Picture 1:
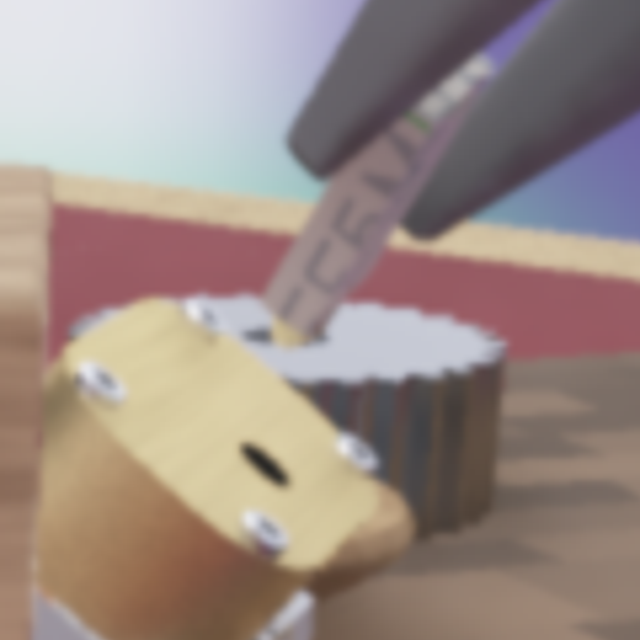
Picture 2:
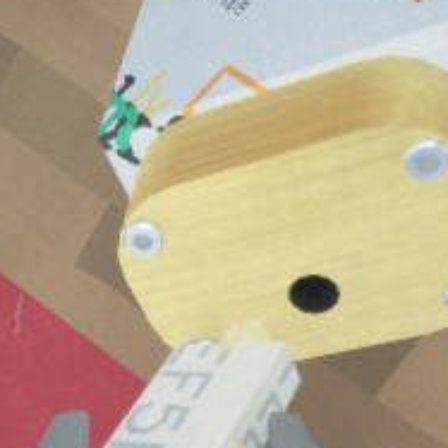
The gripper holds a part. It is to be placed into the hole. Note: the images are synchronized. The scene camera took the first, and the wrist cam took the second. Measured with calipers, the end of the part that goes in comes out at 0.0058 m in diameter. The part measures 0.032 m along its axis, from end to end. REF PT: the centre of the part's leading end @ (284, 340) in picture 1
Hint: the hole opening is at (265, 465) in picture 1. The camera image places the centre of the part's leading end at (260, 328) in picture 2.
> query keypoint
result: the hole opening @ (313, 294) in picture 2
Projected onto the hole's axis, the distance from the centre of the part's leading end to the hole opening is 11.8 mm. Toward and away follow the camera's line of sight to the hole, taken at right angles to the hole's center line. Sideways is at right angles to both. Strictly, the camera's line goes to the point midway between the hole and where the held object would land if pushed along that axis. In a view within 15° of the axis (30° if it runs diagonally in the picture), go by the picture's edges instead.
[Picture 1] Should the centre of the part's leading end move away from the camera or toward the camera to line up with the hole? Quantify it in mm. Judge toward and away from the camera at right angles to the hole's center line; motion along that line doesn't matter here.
4 mm away
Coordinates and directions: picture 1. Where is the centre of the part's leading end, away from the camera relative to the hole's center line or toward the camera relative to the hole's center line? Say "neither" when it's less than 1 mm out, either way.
Toward
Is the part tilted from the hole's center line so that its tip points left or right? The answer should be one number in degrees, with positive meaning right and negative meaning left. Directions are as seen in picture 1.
8.7
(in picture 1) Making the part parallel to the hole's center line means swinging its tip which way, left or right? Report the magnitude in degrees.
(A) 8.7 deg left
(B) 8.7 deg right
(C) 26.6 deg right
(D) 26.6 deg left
A
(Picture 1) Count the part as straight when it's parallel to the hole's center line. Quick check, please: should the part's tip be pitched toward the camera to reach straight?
Yes
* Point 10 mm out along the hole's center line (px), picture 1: (331, 390)
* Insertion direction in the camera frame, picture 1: [-0.56, 0.67, 0.49]
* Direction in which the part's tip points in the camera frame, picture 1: [-0.32, 0.63, 0.71]
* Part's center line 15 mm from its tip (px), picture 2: (206, 411)
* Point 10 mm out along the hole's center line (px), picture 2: (310, 348)
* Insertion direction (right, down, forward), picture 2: [0.16, -0.71, 0.68]
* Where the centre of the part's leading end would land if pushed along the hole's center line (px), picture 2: (267, 265)
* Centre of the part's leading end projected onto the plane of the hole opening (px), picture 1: (206, 430)
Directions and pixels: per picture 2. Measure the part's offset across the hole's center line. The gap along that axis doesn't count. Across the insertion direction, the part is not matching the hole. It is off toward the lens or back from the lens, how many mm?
Toward the lens, 4 mm.
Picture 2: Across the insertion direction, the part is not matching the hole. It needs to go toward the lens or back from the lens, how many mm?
Back from the lens, 4 mm.
